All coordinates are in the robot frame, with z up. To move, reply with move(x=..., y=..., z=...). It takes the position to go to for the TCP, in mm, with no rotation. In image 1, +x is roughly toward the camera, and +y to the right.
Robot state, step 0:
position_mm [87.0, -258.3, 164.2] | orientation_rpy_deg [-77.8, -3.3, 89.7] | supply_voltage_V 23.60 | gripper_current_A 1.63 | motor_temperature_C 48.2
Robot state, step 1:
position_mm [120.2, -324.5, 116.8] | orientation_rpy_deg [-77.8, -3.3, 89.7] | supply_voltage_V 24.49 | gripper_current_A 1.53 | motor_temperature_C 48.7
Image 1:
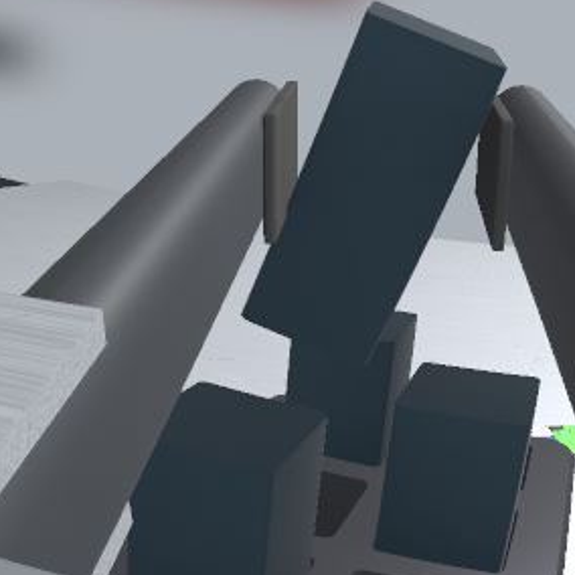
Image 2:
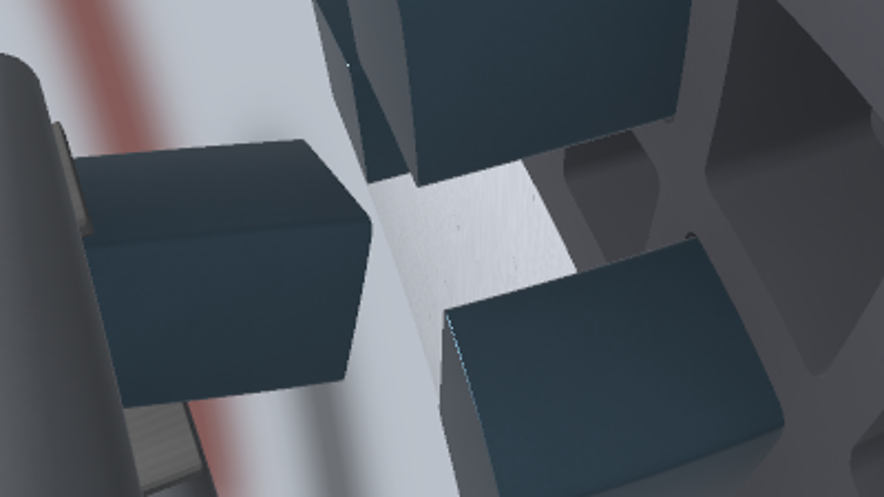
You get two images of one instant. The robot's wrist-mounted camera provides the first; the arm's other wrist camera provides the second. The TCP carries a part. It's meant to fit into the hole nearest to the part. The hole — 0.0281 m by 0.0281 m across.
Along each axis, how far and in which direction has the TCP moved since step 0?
[33.2, -66.2, -47.4]
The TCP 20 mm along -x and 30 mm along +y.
move(x=100.2, y=-294.5, z=116.8)
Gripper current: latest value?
1.53 A
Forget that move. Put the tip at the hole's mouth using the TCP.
move(x=119.2, y=-324.7, z=70.2)
